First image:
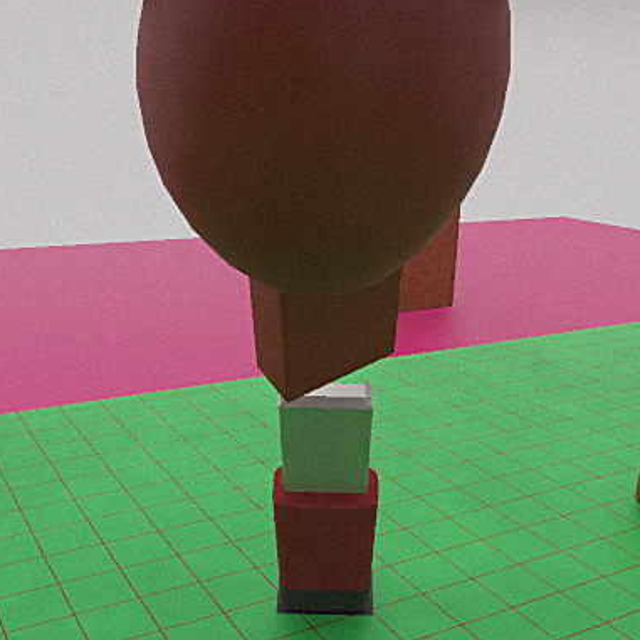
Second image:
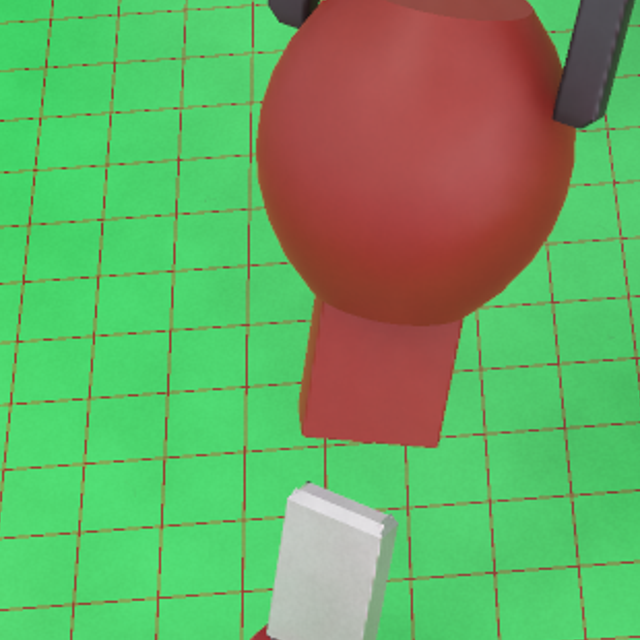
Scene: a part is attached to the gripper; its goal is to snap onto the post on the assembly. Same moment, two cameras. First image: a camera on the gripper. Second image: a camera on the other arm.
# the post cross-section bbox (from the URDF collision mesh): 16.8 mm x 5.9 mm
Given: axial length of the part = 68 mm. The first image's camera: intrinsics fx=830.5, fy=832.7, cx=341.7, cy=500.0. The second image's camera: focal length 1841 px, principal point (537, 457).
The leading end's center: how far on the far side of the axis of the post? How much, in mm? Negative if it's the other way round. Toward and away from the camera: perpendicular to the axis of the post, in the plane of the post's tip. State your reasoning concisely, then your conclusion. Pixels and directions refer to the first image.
The first image: leading end at (326, 359), post at (326, 389)
The second image: leading end at (367, 427), post at (344, 502)
Let g be the gap along the axis, d the offset away from the first image's camera, and s the offset to the right in the first image
s ≈ 0.0 mm
In the first image it looks 4.9 mm out along the axis: 0.67 g + 0.74 d = 4.9
In the second image it looks 11.9 mm out along the axis: 0.85 g - 0.48 d + 0.2 s = 11.9
Solving: g = 11.7 mm, d = -4.0 mm
Final answer: -4.0
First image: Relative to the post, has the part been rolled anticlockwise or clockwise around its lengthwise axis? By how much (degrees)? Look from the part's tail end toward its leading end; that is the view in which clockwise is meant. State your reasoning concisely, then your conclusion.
Across its leading end, its midline runs from (270, 384) to (379, 335)
Matched to the post, that would run from (262, 357) to (390, 360)
So it's rolled about 34° anticlockwise
Final answer: anticlockwise, 34°
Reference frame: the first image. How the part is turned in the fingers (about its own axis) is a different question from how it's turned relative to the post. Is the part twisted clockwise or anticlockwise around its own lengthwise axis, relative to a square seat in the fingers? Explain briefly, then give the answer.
Across its leading end, its midline runs from (270, 384) to (379, 335)
Square in the fingers, that would run from (262, 359) to (390, 359)
So it's rolled about 32° anticlockwise
Final answer: anticlockwise
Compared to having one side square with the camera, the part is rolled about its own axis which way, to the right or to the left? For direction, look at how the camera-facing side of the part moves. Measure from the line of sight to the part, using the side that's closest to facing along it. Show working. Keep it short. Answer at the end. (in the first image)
Across its leading end, its midline runs from (270, 384) to (379, 335)
Square to the camera, that would run from (262, 358) to (390, 359)
So it's rolled about 33° to the right
Final answer: right
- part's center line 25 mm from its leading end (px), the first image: (326, 231)
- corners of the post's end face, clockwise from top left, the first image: (282, 379), (370, 381), (370, 400), (281, 398)
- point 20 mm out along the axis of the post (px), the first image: (326, 303)
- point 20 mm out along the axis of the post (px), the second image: (364, 389)
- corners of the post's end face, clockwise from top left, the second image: (292, 490), (308, 478), (395, 514), (381, 527)
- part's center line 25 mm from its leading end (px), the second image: (393, 279)
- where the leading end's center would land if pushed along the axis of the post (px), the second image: (356, 492)
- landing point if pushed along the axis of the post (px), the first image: (326, 406)
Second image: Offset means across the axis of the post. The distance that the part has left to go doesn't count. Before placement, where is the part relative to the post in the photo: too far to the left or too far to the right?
It's too far to the right.
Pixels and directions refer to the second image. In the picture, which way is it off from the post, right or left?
right
